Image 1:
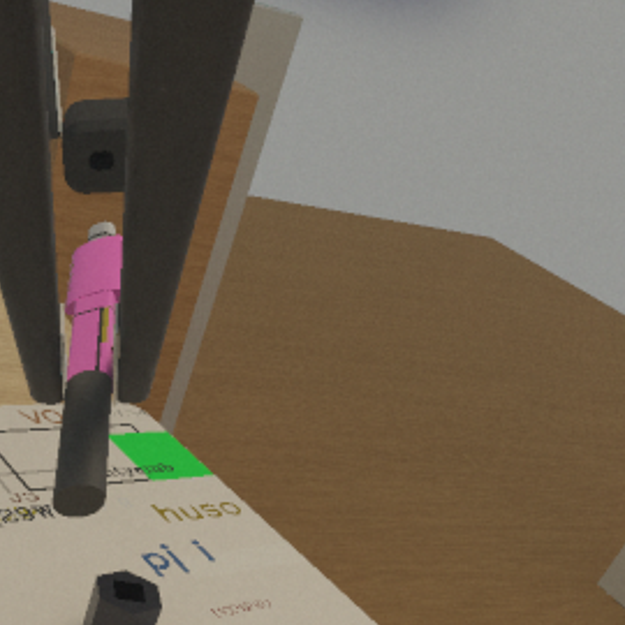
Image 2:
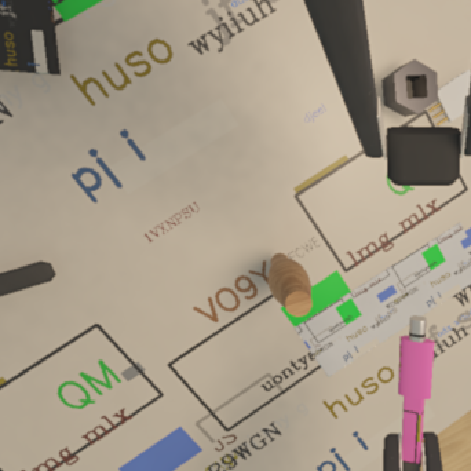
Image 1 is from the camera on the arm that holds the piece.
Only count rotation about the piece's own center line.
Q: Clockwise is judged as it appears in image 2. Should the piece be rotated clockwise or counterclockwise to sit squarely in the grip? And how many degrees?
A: Counterclockwise, 18 degrees
